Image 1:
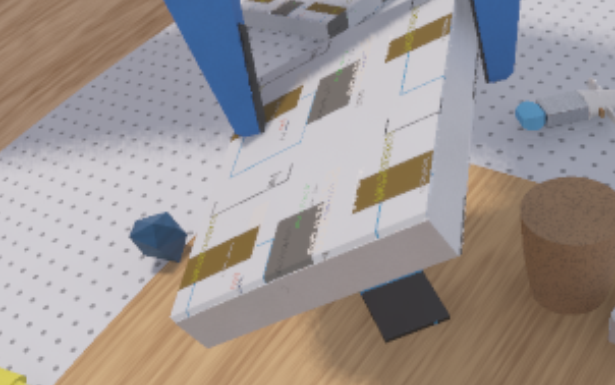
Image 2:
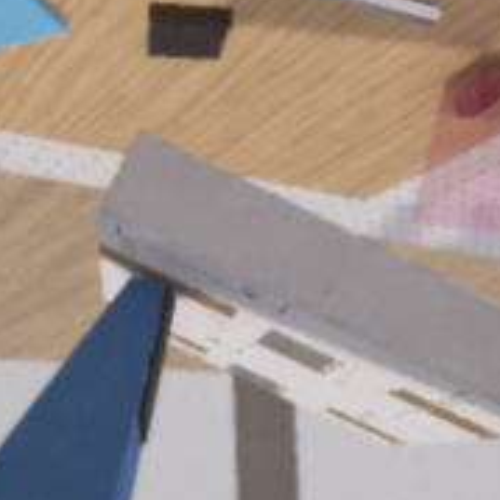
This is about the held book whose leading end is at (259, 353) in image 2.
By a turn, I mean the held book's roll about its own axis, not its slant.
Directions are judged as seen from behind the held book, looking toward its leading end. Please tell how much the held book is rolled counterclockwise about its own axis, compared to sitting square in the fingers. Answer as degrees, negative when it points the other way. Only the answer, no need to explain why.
-21
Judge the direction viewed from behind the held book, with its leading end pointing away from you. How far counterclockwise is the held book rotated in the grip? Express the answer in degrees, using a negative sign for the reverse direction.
-21
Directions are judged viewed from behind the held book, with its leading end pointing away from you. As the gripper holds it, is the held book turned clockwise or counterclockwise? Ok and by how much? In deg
Clockwise, 21°
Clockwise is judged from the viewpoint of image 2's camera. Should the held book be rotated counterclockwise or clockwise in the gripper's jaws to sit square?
Counterclockwise
